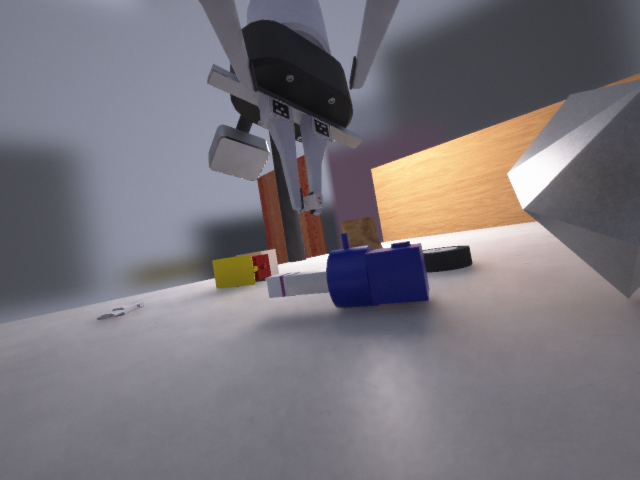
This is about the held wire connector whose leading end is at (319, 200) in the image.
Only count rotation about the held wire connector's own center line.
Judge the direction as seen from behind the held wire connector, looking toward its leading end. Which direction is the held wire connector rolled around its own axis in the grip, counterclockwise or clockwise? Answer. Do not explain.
Clockwise
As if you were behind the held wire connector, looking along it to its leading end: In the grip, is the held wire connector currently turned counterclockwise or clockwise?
Clockwise
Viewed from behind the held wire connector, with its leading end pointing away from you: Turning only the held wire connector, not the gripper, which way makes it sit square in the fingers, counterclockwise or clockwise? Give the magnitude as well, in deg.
18 deg counterclockwise
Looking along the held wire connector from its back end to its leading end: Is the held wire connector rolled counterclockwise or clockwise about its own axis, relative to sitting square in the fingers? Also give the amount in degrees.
18 deg clockwise
